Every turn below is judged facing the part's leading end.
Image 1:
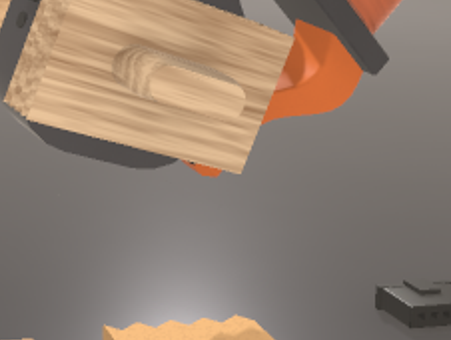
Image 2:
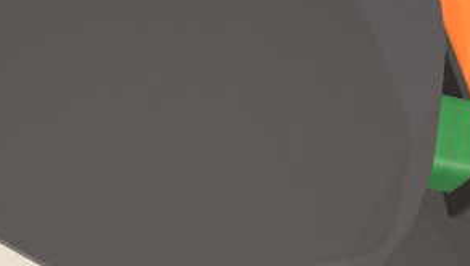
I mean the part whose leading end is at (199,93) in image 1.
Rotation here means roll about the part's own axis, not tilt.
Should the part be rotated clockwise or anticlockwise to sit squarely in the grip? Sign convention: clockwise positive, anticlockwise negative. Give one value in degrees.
25
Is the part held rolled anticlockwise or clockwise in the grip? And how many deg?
anticlockwise, 25°
